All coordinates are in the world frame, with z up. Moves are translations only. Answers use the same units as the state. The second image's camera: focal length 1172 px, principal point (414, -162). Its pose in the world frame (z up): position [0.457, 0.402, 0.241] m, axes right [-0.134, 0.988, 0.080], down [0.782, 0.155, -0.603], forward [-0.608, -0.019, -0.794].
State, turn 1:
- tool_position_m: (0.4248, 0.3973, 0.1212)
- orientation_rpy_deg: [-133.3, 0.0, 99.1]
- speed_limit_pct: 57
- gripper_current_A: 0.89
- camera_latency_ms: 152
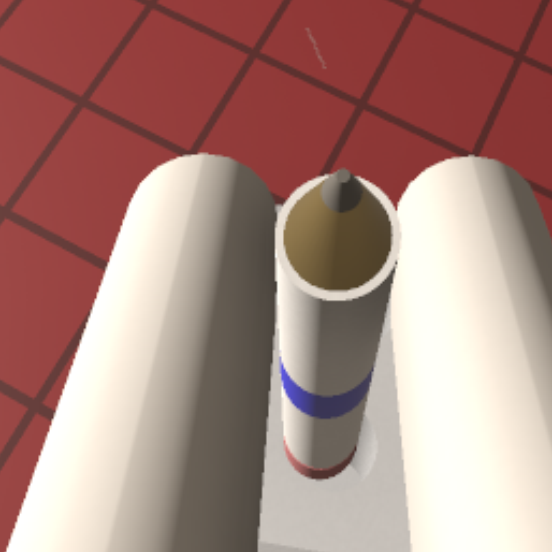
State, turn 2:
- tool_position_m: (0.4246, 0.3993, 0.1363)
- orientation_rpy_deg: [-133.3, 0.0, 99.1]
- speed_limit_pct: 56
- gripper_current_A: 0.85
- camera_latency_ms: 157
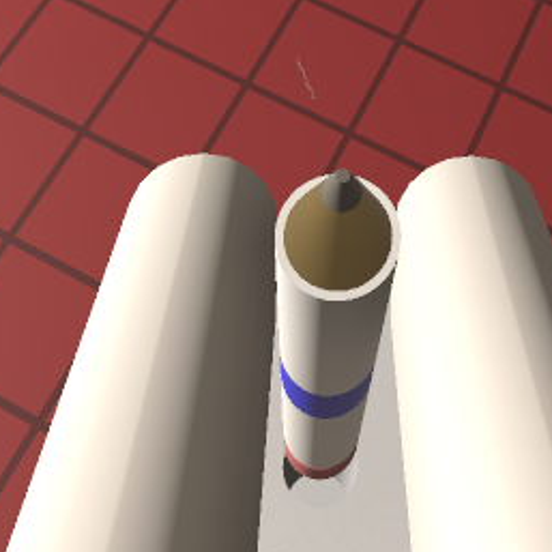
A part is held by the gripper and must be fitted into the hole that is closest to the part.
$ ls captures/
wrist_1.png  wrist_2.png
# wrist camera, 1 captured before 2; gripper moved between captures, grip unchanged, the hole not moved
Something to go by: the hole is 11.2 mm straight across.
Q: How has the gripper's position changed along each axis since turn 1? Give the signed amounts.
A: (-0.0002, 0.0020, 0.0151)
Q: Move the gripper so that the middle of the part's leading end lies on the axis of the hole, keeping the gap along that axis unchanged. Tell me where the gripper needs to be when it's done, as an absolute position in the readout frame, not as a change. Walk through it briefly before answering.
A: Now at (0.4246, 0.3993, 0.1363)
Move by (0.0002, 0.0003, 0.0000)
x: 0.4246 + 0.0002 = 0.4248
y: 0.3993 + 0.0003 = 0.3996
z: 0.1363 + 0.0000 = 0.1363
Answer: (0.4248, 0.3996, 0.1363)
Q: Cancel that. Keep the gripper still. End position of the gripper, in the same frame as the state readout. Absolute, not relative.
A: (0.4246, 0.3993, 0.1363)
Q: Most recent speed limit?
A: 56%
